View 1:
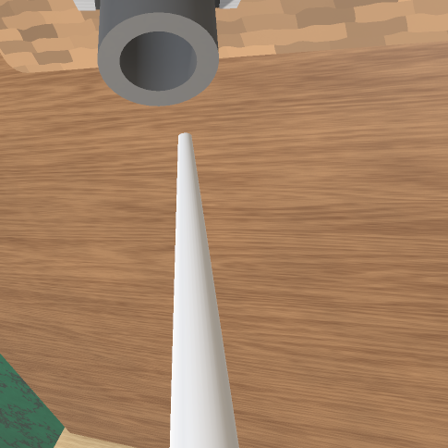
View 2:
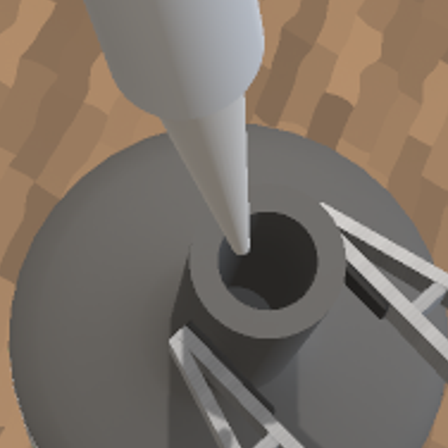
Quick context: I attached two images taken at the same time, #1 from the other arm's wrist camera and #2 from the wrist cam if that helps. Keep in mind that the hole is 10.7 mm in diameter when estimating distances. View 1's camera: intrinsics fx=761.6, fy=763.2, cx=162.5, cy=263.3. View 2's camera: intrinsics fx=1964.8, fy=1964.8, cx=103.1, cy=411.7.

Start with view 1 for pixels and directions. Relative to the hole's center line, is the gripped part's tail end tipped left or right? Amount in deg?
1° right
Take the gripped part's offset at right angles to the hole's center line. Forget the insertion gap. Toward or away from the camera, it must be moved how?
Toward the camera
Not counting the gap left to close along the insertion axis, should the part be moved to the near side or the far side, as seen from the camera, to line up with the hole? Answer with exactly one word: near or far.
near
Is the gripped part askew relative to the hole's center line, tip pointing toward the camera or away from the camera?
toward
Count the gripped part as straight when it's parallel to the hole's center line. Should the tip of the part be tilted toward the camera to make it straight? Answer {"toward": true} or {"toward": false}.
{"toward": false}
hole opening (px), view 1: [158, 62]
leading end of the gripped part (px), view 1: [184, 136]
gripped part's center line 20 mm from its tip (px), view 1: [193, 280]
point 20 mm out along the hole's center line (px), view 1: [159, 175]
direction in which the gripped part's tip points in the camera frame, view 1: [-0.04, -0.93, 0.35]
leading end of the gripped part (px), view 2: [241, 246]
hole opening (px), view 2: [267, 260]
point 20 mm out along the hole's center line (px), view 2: [287, 221]
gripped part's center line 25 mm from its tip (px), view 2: [215, 153]
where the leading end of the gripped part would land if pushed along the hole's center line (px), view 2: [232, 268]
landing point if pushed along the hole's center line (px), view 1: [182, 72]
